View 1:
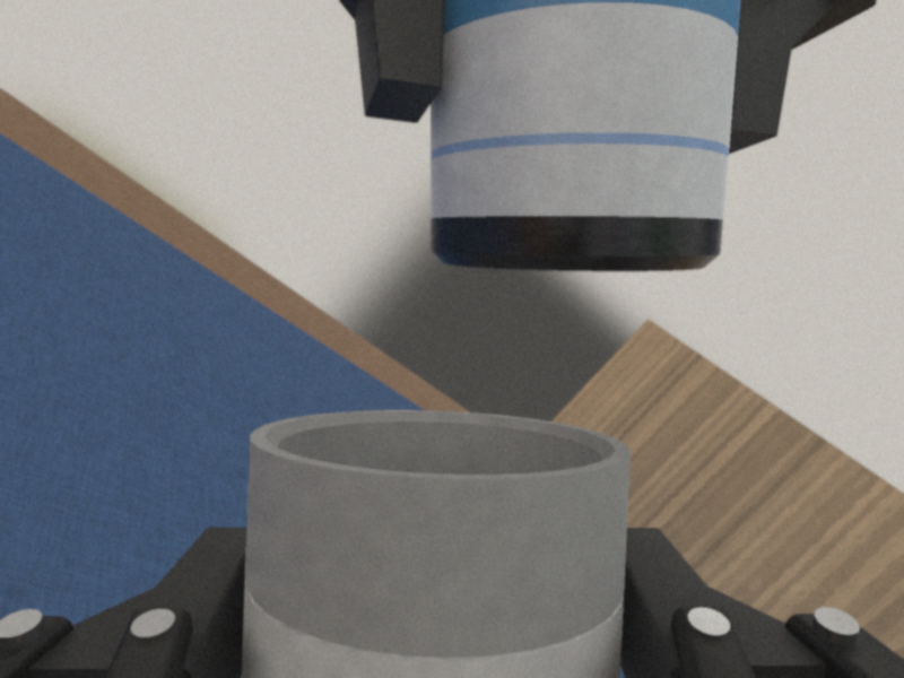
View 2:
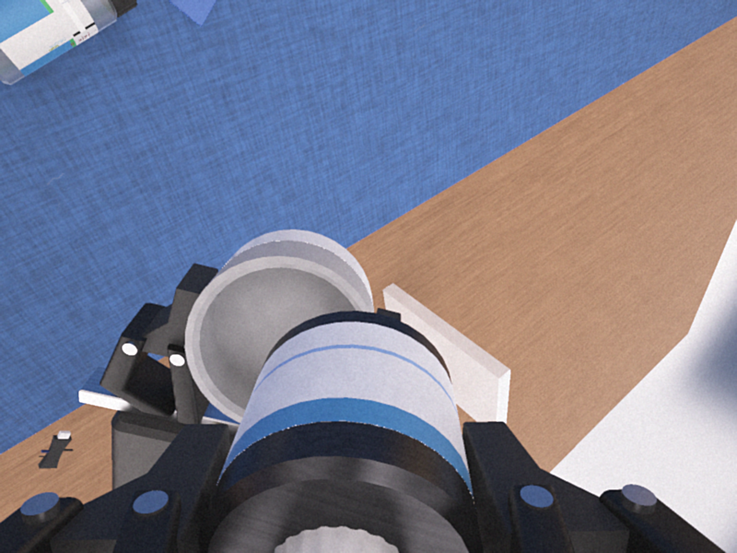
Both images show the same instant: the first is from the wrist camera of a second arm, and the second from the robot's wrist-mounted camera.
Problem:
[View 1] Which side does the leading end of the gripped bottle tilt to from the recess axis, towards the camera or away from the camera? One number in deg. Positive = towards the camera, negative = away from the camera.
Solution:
-8.6
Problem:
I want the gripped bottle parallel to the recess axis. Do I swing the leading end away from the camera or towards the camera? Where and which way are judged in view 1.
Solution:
Towards
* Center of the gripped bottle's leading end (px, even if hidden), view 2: (356, 390)
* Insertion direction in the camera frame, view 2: [-0.04, -0.29, 0.96]
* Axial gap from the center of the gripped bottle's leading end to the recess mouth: 26 mm
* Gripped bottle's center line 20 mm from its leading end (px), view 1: (574, 131)
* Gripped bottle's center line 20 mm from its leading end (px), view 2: (350, 453)
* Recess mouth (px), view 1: (441, 435)
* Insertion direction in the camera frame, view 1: [-0.04, 1.00, 0.02]
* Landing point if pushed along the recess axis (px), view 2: (354, 342)
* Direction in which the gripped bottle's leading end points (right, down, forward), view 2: [0.03, -0.41, 0.91]
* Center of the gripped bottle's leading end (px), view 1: (569, 264)
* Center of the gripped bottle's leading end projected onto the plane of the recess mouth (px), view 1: (561, 432)
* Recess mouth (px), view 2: (282, 349)
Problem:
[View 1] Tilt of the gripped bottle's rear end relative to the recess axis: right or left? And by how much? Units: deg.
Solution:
Left, 1.1 degrees
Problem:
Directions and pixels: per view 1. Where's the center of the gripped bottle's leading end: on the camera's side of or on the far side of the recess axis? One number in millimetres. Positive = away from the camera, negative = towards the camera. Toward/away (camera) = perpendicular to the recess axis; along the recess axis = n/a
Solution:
9
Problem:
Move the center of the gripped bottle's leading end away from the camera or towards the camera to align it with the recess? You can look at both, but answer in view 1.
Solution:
Towards
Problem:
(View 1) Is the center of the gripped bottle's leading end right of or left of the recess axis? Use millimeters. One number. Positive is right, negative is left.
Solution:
18
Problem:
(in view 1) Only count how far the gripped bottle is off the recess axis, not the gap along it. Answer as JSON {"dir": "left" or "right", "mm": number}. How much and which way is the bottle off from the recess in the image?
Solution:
{"dir": "right", "mm": 18}
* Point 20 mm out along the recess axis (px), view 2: (272, 384)
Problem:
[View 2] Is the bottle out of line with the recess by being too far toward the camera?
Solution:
Yes
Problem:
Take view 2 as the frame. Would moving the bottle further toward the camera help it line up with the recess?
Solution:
No
